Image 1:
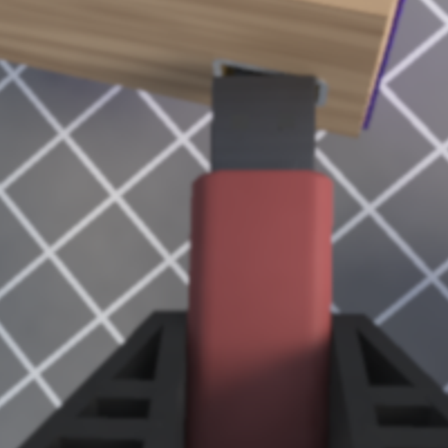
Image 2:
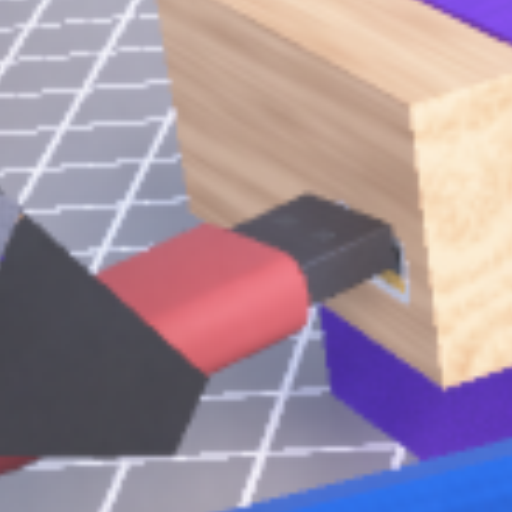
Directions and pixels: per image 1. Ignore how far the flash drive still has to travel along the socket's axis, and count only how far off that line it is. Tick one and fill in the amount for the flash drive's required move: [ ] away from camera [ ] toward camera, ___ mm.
Away from camera, 3 mm

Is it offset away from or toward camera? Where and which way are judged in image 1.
Toward

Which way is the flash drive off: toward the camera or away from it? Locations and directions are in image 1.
Toward the camera, 3 mm.

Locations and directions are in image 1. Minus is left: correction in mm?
1 mm

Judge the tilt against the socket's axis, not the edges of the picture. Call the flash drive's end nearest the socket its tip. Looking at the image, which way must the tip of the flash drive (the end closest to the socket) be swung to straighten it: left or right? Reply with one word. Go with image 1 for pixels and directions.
right

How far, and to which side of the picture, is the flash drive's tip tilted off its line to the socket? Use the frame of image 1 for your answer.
14.8° to the left

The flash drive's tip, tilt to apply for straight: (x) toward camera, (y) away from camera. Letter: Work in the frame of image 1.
x

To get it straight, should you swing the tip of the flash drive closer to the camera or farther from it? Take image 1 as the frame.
closer

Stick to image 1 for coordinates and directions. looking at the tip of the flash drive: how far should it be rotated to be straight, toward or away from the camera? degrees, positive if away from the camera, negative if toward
-1.6°
